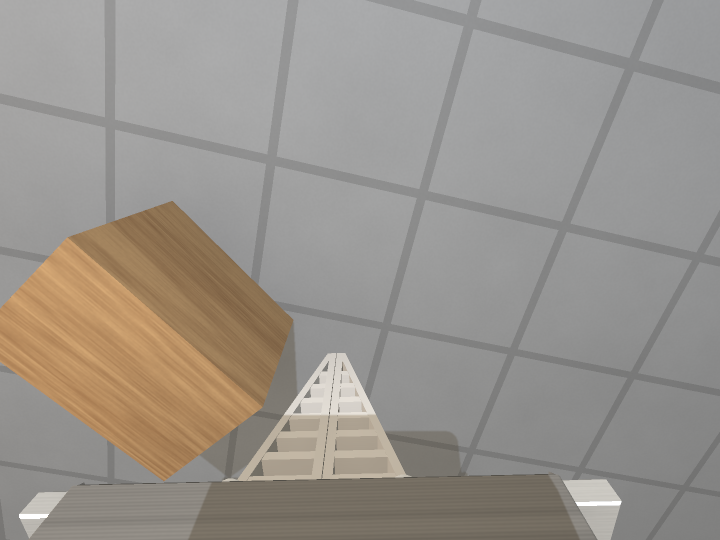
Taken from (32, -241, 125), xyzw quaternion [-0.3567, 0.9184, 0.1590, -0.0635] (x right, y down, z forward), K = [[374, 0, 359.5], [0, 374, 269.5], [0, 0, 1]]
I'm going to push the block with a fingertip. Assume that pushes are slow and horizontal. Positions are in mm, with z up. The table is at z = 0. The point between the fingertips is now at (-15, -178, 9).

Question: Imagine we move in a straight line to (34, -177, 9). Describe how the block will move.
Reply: It slides, and turns counterclockwise by about 35° (seen from above).

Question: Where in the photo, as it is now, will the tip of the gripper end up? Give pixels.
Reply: (224, 283)

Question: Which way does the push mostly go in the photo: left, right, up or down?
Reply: left
